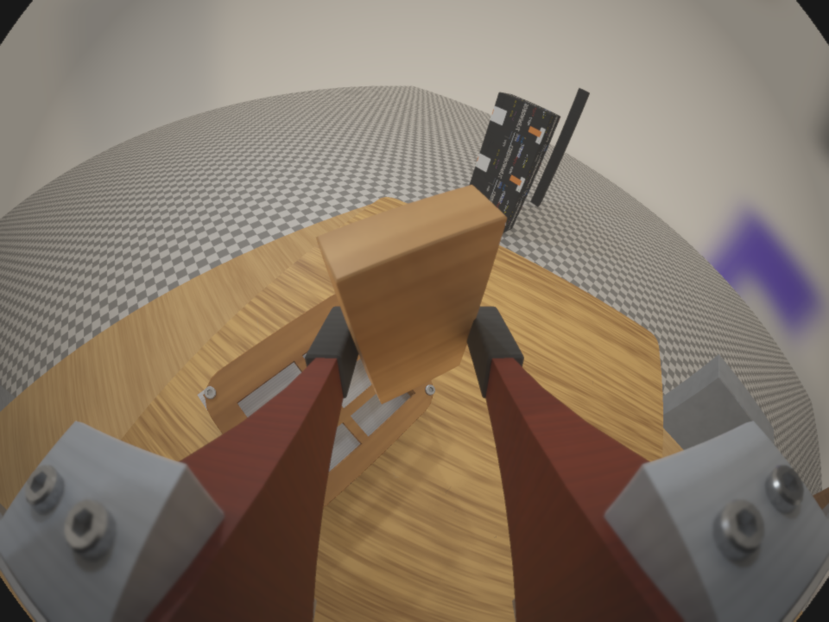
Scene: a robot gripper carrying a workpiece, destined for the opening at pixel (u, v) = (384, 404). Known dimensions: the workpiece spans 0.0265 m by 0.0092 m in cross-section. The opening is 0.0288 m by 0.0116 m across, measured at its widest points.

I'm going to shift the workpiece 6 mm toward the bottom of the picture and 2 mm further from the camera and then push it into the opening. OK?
No. Swing the workpiece's rear end 17° toward the bottom of the picture and 20° further from the camera, pivoting on its tip. Roll it 18° anticlockwise, as seen from its rear end. Then make that move, and push it straight in.
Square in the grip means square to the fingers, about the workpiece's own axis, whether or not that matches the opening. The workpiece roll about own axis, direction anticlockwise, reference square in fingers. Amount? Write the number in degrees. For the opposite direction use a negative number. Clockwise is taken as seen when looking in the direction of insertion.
28
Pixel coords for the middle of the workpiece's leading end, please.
(414, 372)
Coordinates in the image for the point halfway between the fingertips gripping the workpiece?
(414, 325)
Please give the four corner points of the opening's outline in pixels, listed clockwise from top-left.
(350, 415), (399, 373), (416, 393), (369, 437)
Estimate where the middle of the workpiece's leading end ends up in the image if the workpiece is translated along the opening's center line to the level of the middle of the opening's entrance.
(375, 391)
